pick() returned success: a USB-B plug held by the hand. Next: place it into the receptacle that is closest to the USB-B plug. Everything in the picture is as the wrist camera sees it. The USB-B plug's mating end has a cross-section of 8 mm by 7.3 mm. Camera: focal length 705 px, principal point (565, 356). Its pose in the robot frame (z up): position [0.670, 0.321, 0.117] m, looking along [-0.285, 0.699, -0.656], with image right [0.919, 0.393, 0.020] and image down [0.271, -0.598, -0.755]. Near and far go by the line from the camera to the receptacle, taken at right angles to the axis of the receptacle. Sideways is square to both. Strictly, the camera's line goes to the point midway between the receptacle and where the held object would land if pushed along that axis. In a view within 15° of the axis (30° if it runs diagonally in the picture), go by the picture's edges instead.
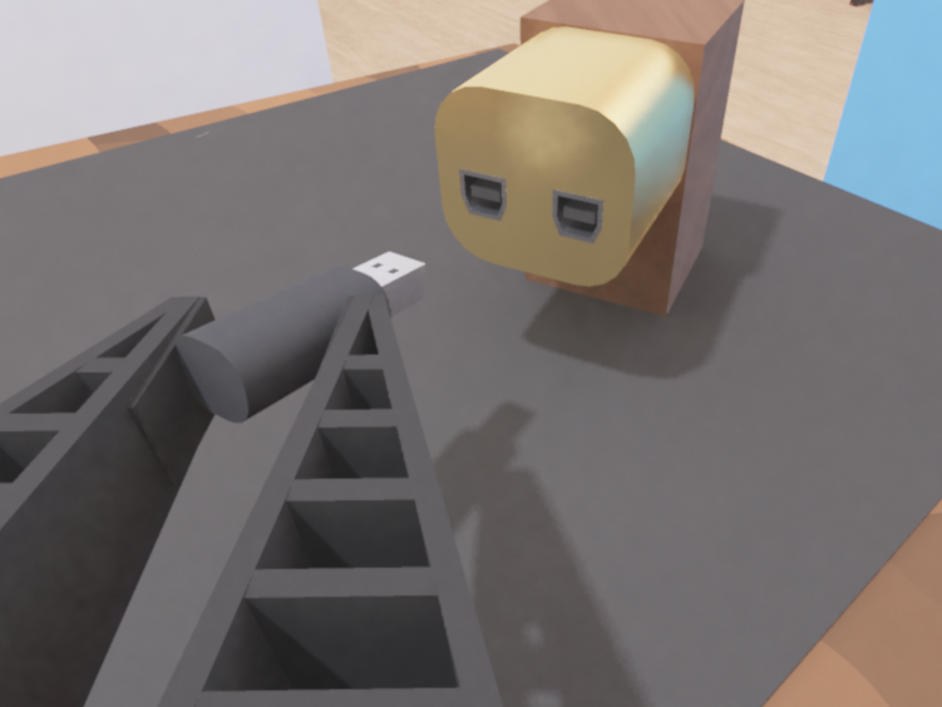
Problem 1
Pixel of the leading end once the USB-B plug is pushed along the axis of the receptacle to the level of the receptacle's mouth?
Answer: (482, 206)
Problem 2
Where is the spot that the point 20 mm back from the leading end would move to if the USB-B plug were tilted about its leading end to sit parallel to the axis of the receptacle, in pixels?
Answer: (338, 342)
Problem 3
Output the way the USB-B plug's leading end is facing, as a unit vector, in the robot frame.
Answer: [0.12, 0.98, -0.16]
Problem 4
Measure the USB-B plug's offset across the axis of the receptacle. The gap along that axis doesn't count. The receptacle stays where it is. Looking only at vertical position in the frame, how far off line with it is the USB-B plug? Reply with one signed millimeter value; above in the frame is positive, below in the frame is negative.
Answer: -1 mm
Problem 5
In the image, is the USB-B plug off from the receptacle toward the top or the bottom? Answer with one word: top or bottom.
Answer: bottom
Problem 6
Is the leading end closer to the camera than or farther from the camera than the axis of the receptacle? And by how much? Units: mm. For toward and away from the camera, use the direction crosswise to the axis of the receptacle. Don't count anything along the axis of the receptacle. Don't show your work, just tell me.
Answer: 2 mm farther
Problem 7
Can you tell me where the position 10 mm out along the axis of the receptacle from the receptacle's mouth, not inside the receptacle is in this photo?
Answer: (458, 218)
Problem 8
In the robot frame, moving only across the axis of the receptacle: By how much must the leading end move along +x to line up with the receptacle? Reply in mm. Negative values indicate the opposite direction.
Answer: 0
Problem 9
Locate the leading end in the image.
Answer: (409, 276)
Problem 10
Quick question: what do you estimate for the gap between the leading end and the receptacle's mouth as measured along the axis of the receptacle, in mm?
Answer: 27
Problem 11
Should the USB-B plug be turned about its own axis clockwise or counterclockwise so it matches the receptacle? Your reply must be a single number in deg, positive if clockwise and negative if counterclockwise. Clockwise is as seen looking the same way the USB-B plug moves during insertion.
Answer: 2
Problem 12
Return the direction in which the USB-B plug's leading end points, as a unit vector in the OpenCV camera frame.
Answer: [0.49, -0.43, 0.76]
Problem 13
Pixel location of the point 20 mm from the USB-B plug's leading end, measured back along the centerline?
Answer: (323, 321)
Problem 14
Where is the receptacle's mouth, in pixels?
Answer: (483, 195)
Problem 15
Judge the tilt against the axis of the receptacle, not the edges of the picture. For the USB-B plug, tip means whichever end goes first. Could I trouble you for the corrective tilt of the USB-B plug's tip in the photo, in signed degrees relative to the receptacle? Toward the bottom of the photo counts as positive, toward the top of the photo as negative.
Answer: -11°
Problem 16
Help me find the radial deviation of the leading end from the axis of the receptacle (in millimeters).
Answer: 2
